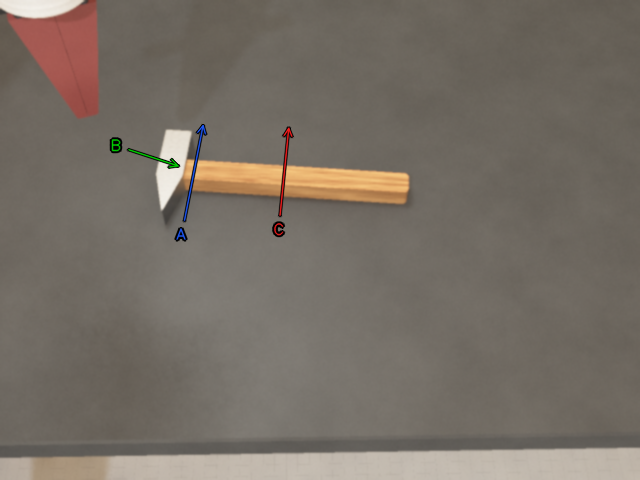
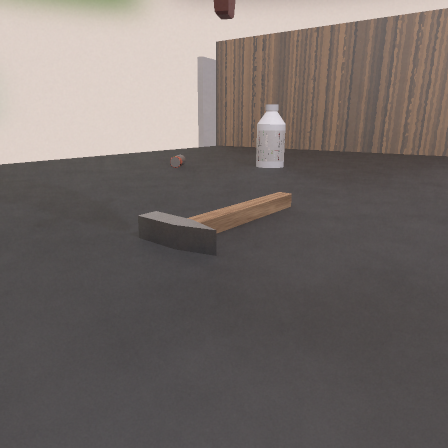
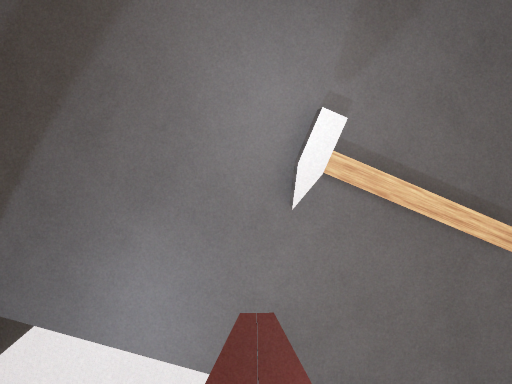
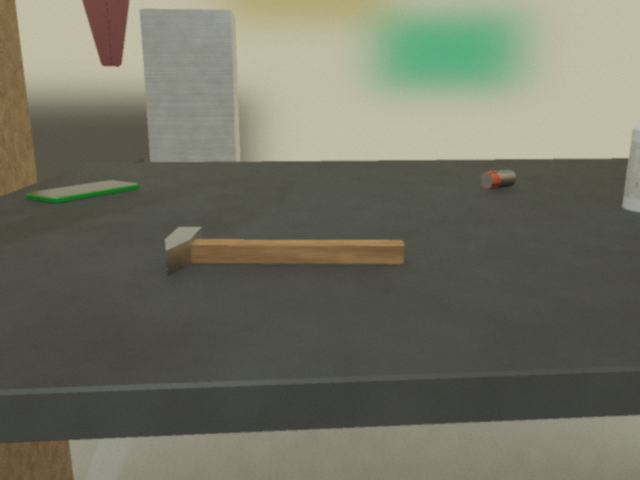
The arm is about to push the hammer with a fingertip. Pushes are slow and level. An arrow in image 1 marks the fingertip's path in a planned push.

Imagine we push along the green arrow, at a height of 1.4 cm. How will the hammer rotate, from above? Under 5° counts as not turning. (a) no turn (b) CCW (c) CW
a

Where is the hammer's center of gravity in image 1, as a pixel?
(189, 171)
